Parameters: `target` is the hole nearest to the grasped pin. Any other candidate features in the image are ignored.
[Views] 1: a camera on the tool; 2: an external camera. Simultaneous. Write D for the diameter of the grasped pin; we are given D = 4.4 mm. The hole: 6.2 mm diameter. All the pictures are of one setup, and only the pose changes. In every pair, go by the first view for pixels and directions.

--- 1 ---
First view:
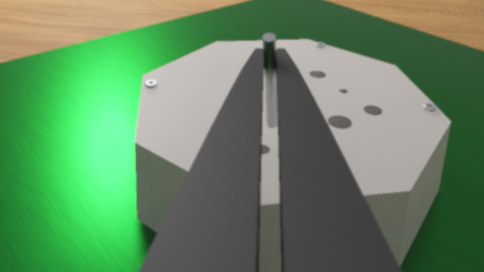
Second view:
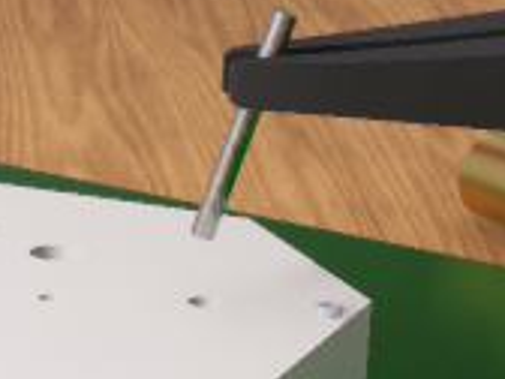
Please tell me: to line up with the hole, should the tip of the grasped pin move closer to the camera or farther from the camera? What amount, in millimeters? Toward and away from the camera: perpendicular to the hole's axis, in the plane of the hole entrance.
0.3 mm closer
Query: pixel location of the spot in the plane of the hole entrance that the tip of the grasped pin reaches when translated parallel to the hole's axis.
(270, 149)

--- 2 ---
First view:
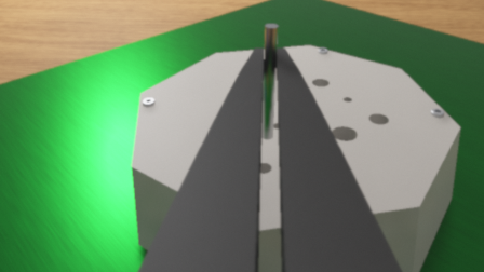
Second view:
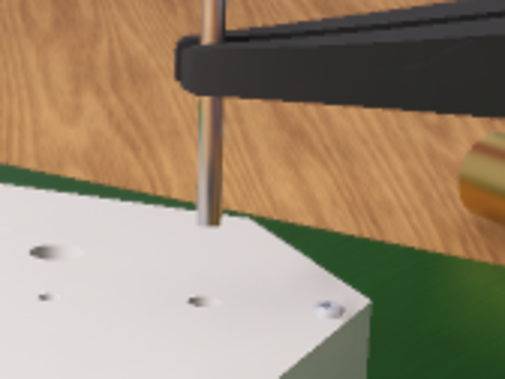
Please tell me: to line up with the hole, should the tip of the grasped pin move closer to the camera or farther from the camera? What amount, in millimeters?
0.7 mm farther
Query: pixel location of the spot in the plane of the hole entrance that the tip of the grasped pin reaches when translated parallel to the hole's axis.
(267, 169)

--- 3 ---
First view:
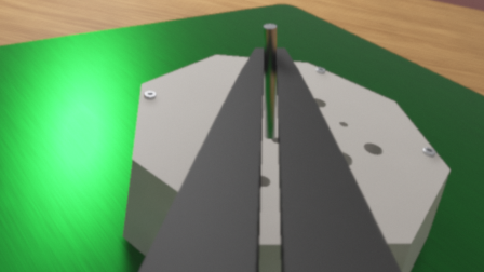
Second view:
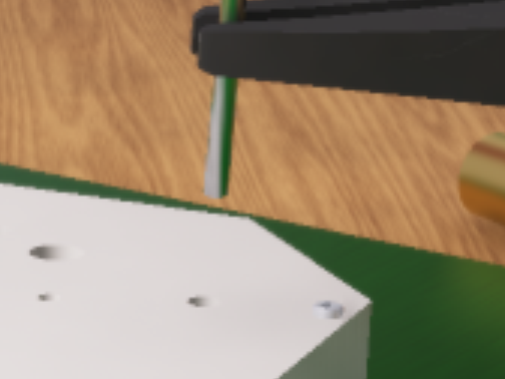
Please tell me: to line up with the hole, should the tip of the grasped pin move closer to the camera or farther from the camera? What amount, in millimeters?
1.2 mm farther
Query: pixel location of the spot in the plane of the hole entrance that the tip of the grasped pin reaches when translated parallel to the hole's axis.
(260, 182)

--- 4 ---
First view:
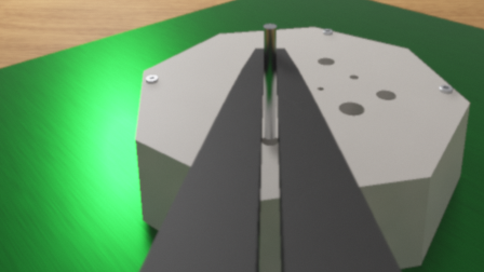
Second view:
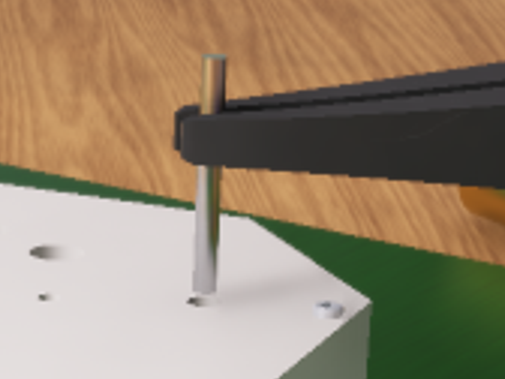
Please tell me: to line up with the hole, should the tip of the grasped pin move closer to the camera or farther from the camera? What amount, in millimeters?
0.0 mm
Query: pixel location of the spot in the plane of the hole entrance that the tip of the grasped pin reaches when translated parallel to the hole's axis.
(270, 140)

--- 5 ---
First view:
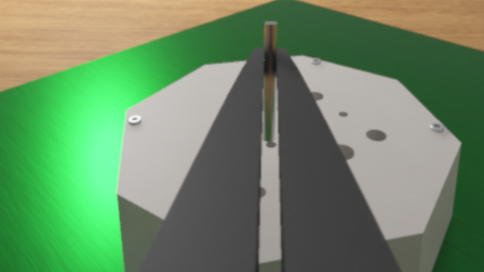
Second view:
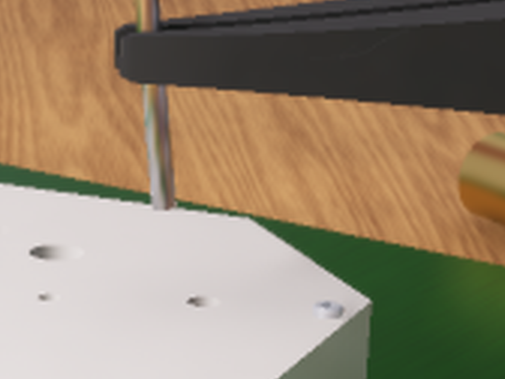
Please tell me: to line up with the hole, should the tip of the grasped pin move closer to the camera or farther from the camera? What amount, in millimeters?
7.1 mm closer
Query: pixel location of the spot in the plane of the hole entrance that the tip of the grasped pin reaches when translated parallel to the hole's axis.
(268, 178)

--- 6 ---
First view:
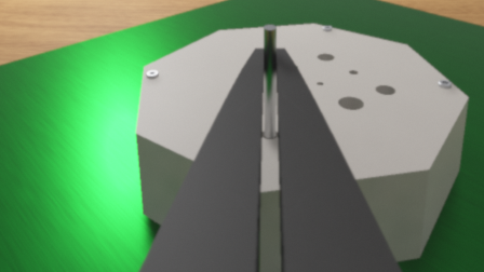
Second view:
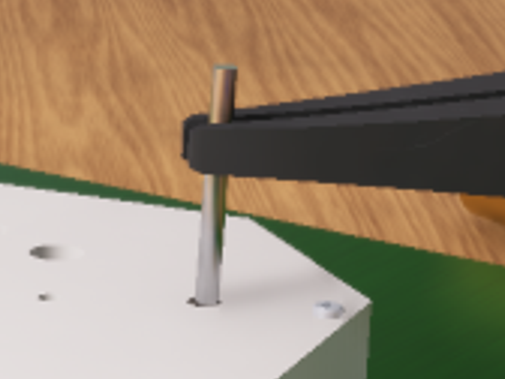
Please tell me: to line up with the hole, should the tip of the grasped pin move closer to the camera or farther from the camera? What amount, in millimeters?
0.5 mm farther
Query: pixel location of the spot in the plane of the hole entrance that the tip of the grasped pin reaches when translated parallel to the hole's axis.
(270, 135)
